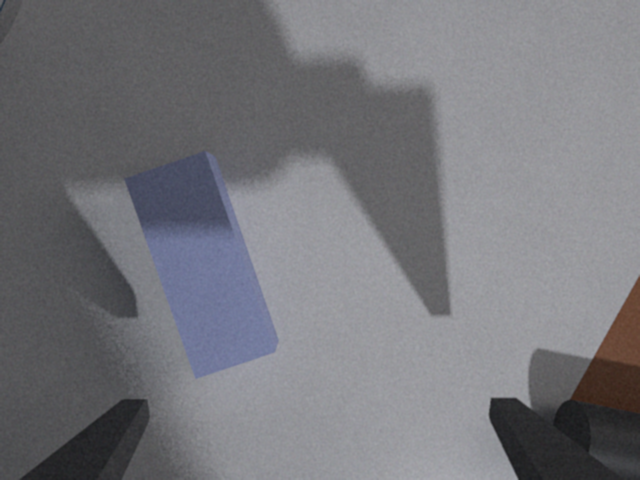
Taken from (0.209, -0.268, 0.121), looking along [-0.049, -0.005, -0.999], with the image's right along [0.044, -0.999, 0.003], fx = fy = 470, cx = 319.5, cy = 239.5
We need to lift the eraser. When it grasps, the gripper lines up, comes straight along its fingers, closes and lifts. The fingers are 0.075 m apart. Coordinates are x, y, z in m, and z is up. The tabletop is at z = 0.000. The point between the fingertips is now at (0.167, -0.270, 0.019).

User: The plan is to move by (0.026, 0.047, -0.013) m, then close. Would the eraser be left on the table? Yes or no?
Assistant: No

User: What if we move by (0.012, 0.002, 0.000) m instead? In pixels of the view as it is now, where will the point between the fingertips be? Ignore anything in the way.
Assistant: (311, 351)
